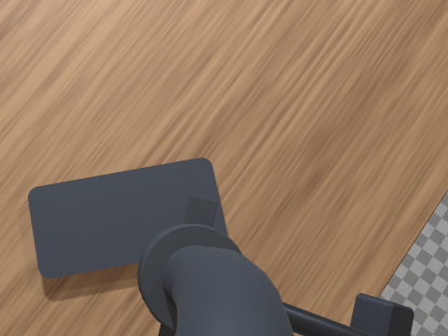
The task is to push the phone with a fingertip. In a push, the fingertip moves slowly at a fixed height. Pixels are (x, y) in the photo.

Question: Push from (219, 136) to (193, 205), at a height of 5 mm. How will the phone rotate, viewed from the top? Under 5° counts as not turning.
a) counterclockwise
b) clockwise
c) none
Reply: b
